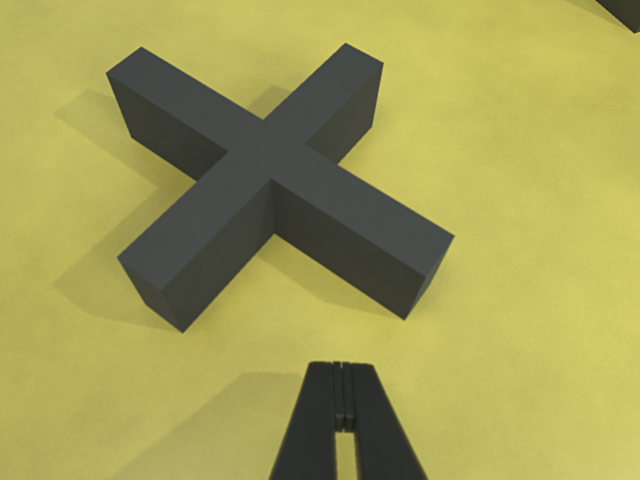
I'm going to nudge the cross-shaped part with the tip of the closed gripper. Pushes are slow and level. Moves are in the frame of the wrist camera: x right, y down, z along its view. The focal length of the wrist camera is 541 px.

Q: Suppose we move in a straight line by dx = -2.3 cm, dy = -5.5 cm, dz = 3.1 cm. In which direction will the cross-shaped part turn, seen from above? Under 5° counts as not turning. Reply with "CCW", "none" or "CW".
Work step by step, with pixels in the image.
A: The push goes from (340, 368) to (266, 173).
In the image, it goes mostly up.
The center of mass is at (268, 179). Projected to the push's height, it's at (268, 171).
The push's line passes through the center of mass.
Pushing up, through the center of mass, slides it with almost no turn.
Answer: none
